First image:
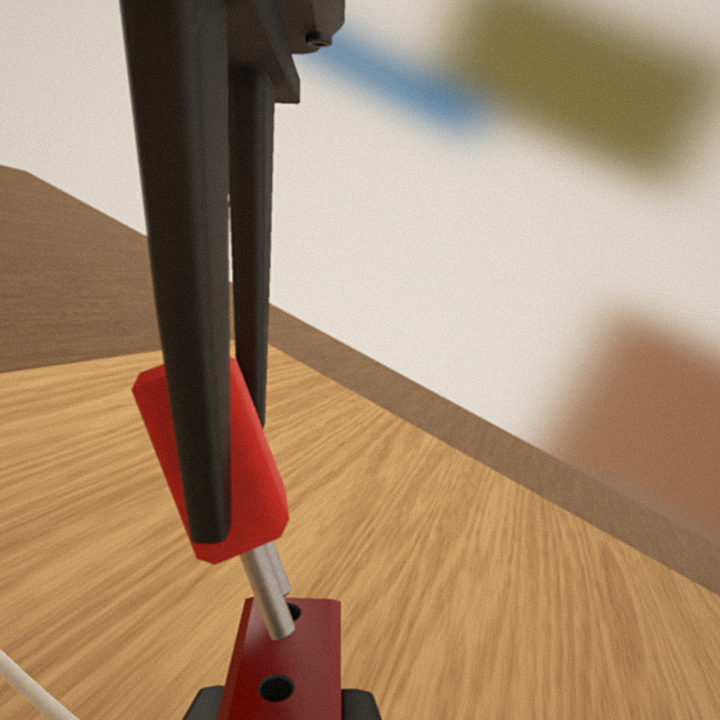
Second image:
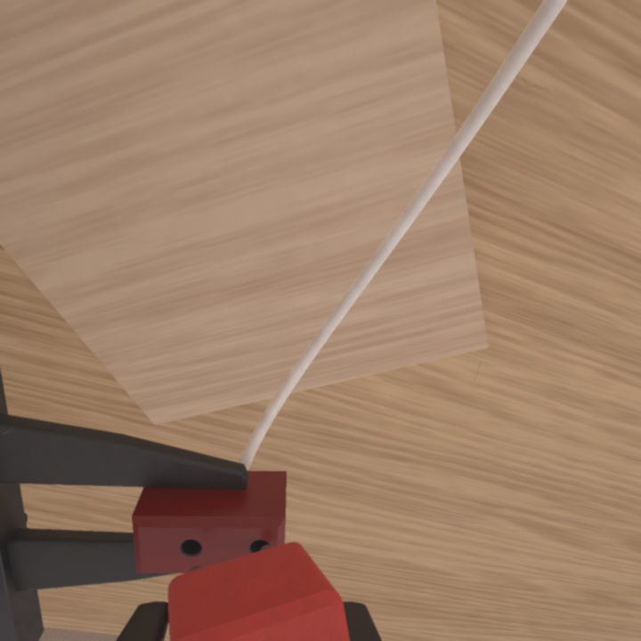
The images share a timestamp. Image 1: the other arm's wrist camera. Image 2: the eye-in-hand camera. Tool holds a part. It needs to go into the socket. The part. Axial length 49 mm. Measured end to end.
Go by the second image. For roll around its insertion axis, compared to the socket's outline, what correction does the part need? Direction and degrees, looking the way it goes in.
Clockwise 9°
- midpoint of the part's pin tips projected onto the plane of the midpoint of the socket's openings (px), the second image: [234, 548]

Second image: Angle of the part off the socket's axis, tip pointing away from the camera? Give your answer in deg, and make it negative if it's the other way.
25
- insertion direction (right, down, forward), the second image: [-0.05, -0.34, 0.94]
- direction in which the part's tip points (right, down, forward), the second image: [-0.29, 0.07, 0.96]
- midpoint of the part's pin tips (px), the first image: [282, 613]
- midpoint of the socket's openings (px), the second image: [225, 548]
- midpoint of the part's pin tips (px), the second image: [232, 562]
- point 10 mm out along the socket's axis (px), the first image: [283, 599]

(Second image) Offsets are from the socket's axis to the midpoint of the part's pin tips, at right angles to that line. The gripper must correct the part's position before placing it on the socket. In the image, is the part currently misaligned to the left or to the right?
To the right

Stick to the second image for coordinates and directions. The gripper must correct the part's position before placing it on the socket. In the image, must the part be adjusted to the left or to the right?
To the left
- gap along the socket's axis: 5.4 mm

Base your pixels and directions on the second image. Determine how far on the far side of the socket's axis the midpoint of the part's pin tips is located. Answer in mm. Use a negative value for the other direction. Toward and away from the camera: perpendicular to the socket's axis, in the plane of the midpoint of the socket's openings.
-0.4

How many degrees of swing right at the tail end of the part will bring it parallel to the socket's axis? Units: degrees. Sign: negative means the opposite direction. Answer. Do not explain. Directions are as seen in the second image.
-10
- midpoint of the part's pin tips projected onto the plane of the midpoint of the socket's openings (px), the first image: [282, 638]
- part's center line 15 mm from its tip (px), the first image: [253, 537]
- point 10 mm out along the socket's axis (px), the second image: [221, 576]

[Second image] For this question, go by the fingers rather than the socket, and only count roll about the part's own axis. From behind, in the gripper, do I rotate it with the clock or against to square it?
with

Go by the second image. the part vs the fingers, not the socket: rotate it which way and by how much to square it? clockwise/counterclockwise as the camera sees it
clockwise, 12°
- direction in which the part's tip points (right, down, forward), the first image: [0.35, 0.94, 0.03]
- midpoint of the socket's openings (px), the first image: [281, 647]

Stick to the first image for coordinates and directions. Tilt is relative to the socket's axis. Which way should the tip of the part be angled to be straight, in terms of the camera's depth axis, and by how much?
Away from the camera, 16°
